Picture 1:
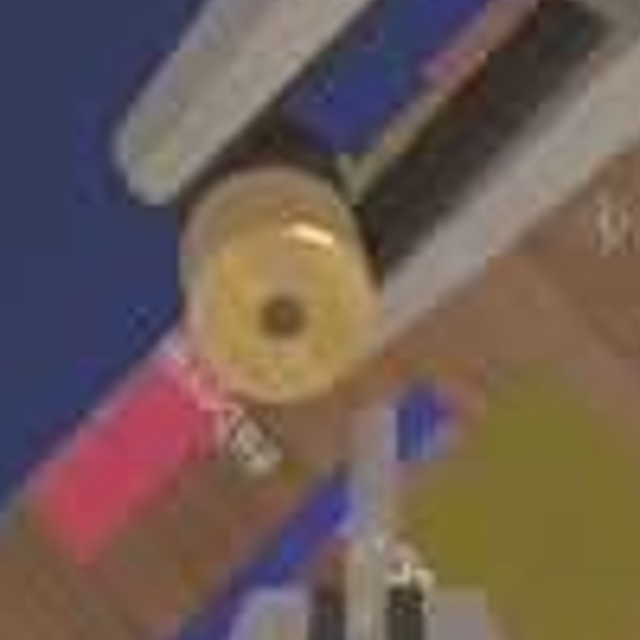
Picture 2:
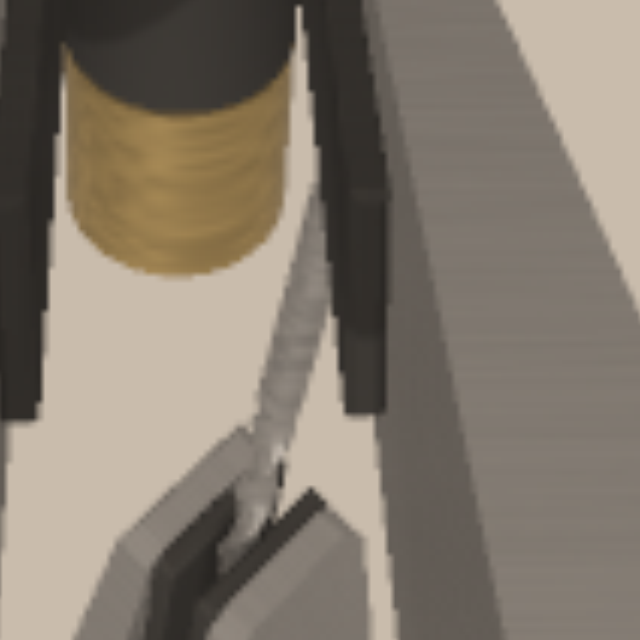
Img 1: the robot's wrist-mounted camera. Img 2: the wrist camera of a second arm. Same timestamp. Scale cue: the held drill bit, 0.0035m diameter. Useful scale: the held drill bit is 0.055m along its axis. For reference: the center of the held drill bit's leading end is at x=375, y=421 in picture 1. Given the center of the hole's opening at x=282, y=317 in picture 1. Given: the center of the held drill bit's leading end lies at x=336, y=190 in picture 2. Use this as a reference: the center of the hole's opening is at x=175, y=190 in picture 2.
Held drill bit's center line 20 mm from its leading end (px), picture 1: x=371, y=529
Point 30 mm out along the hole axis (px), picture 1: x=313, y=491
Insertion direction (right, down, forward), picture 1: [-0.11, -0.35, 0.93]
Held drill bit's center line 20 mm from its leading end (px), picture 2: x=289, y=365
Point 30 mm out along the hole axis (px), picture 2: x=168, y=467
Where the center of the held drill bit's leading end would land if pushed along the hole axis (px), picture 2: x=337, y=178
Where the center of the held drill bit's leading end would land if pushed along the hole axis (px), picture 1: x=374, y=415
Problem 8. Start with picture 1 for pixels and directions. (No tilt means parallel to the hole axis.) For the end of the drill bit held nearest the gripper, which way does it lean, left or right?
left
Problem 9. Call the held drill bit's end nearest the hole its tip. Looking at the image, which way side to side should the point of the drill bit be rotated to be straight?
Left
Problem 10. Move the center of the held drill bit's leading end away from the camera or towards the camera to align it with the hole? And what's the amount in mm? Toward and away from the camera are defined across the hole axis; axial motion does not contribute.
Towards, 9.9 mm
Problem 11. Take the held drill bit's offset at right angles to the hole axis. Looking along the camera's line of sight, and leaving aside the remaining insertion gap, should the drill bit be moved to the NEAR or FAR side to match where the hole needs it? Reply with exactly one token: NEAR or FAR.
NEAR
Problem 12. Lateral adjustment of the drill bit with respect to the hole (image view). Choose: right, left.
Left
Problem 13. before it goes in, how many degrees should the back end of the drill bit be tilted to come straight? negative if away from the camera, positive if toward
-4°
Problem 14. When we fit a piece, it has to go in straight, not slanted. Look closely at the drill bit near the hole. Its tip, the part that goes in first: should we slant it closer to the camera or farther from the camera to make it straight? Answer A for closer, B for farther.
A
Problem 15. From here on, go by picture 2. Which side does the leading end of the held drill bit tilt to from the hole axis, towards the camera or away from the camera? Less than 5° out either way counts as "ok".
ok
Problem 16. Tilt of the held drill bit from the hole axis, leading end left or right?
Right
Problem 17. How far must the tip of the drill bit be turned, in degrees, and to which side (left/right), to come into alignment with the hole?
7 degrees, left
